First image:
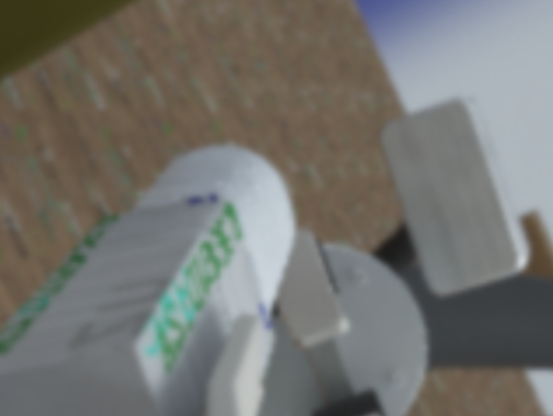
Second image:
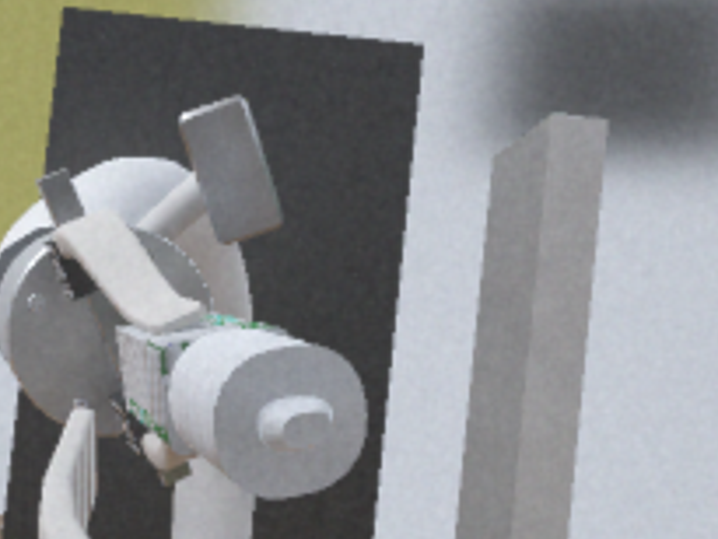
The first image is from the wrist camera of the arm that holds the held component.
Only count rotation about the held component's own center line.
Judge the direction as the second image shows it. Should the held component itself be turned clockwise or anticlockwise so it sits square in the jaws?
anticlockwise

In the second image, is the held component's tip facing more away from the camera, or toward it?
toward
